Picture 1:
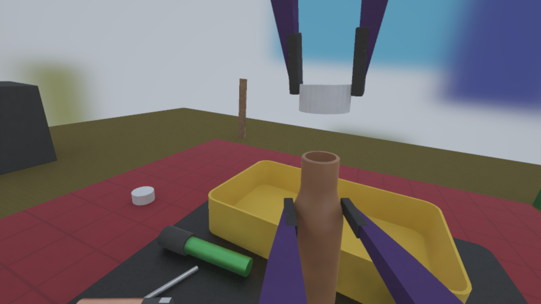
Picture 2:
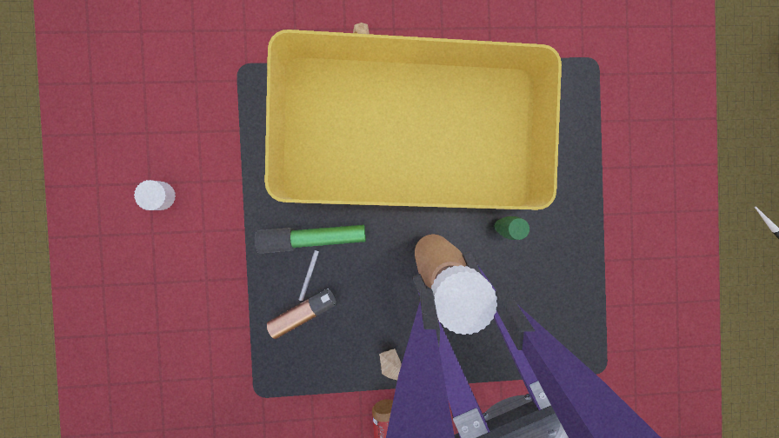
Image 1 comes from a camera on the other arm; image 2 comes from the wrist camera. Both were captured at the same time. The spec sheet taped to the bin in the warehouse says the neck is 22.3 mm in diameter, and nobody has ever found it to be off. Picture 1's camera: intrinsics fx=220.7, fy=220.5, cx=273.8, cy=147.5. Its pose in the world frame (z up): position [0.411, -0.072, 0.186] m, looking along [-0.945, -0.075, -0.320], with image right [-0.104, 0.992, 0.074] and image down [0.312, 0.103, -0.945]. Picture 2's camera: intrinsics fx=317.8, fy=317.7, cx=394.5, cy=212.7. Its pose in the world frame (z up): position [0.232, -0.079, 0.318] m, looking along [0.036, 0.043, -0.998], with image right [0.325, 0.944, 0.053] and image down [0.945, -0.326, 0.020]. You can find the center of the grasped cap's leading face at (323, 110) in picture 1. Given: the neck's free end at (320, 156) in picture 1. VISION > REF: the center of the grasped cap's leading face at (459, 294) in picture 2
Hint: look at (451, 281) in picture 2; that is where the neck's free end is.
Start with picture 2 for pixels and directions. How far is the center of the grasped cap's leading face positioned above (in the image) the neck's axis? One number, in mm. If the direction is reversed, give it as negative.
0.5
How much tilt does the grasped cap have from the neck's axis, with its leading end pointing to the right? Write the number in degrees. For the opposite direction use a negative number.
0
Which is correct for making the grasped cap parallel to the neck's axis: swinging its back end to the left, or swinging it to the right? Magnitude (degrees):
0 degrees
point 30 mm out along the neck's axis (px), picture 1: (323, 105)
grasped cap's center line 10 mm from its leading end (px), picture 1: (324, 92)
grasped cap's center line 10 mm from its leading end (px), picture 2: (463, 300)
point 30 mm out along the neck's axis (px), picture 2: (460, 296)
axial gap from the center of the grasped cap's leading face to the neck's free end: 27.0 mm
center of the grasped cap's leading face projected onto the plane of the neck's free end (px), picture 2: (451, 280)
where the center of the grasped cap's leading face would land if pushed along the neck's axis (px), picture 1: (320, 156)
